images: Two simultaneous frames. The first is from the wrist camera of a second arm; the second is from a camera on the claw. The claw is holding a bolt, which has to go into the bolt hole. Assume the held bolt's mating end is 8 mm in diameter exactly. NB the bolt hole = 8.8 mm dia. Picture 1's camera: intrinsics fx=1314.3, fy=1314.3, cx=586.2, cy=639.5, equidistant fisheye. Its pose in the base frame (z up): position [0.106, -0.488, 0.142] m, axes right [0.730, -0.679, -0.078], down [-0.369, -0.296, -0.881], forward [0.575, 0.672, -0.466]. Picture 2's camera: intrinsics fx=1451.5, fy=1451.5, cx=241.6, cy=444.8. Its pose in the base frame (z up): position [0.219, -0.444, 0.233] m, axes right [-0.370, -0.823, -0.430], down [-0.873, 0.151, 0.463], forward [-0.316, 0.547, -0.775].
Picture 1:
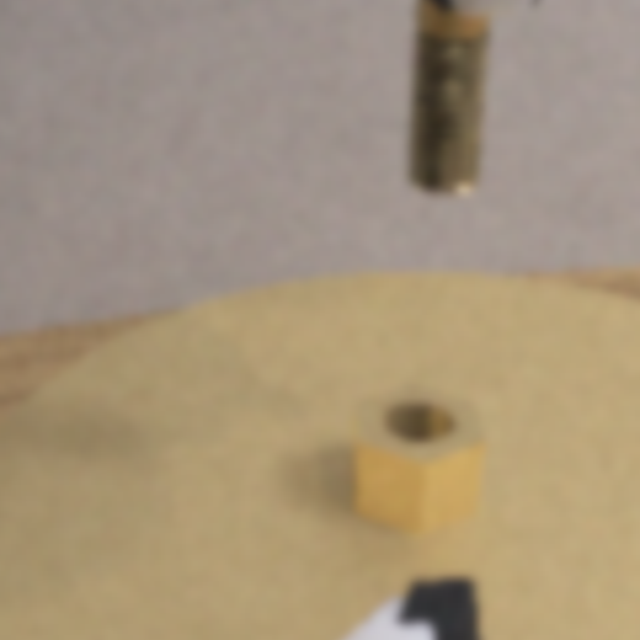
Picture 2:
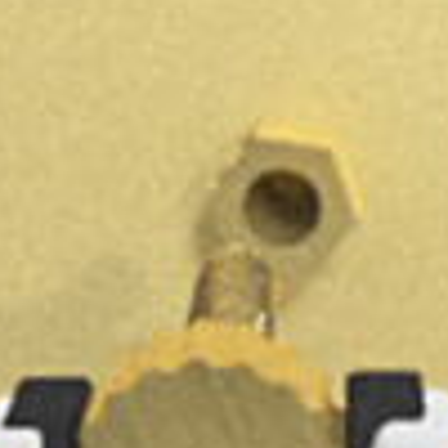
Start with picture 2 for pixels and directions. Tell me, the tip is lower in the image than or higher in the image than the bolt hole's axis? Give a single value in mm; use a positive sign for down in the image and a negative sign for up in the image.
-0.1
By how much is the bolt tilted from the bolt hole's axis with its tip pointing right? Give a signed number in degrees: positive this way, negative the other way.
-4
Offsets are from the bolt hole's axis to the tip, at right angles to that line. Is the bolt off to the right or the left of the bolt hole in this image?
The left
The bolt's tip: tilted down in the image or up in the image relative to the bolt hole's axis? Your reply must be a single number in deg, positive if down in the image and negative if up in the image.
-5
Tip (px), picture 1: (443, 179)
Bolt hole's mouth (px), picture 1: (418, 421)
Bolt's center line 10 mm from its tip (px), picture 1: (447, 96)
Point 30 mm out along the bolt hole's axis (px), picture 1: (444, 192)
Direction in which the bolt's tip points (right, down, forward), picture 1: [-0.11, 0.66, 0.74]
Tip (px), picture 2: (237, 286)
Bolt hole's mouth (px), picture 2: (281, 208)
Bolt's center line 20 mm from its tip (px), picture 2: (224, 378)
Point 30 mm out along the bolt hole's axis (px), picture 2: (250, 284)
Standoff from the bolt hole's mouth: 31.1 mm
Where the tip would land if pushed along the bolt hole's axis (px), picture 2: (272, 207)
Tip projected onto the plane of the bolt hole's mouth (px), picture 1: (417, 416)
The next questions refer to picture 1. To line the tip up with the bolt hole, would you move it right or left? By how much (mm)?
0.3 mm right
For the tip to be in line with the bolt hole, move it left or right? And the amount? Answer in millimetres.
0.3 mm right
